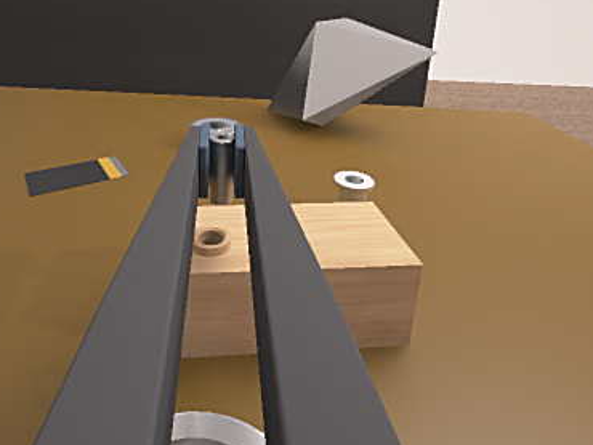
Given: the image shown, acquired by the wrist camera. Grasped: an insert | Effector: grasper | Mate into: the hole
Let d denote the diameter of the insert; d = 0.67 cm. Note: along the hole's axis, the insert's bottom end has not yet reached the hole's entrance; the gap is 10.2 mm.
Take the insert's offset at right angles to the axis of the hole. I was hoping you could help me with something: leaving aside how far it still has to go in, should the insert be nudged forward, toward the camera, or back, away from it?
forward
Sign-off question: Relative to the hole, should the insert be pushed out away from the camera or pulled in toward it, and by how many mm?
In toward the camera, 2.2 mm
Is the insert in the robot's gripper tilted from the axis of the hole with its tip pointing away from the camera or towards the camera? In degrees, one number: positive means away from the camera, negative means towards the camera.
2.1
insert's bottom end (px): (221, 199)
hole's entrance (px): (210, 235)
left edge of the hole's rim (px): (197, 235)
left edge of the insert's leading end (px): (209, 199)
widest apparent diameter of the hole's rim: 26 px
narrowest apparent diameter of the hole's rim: 15 px
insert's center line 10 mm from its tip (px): (221, 167)
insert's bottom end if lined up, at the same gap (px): (210, 203)
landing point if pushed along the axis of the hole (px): (220, 231)
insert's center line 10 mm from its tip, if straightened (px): (221, 166)
